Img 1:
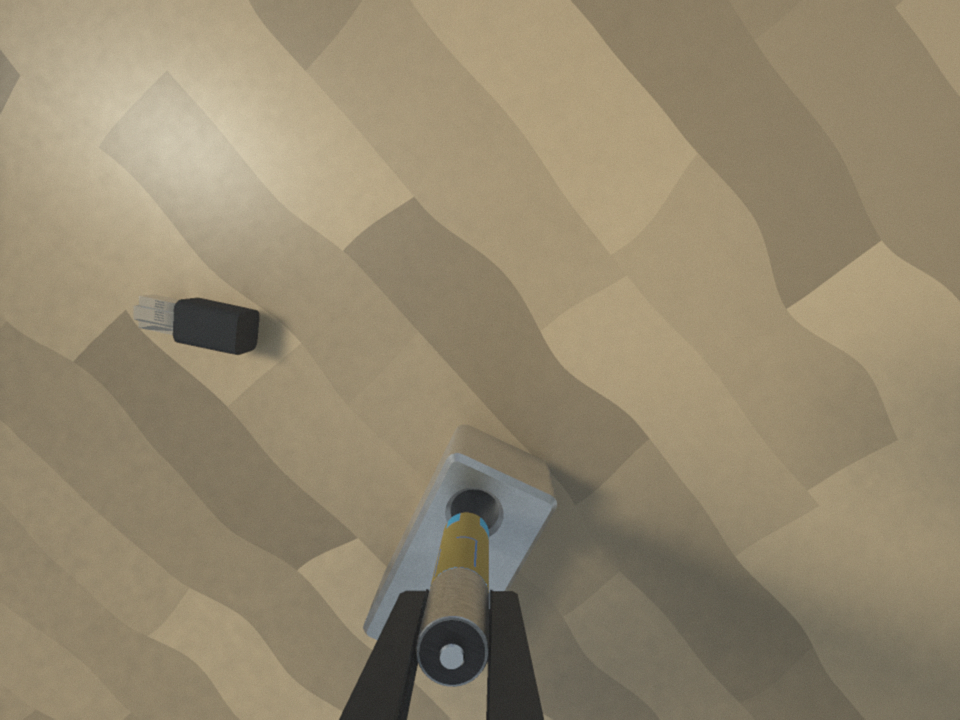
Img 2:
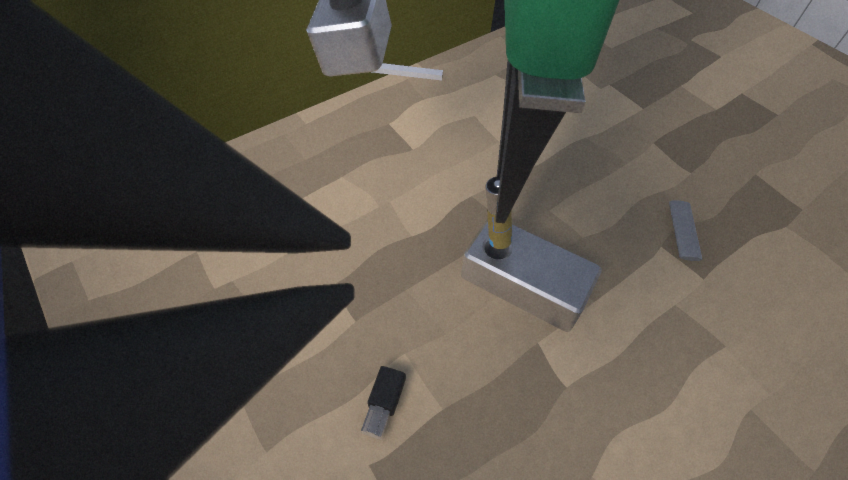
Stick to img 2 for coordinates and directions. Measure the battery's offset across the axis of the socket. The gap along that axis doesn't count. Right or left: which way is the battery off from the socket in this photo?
It's off to the right.

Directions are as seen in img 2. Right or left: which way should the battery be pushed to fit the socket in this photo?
It should be pushed to the left.

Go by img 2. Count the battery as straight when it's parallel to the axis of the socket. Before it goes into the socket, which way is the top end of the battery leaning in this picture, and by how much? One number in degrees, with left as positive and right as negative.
10.2°

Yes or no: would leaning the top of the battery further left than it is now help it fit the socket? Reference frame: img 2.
no

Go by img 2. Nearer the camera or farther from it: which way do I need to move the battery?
Farther from it.

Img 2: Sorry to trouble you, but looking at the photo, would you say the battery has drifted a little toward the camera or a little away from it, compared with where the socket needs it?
toward

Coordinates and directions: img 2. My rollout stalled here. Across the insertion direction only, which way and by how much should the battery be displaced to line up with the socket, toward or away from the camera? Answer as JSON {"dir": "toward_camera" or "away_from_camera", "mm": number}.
{"dir": "away_from_camera", "mm": 1.6}
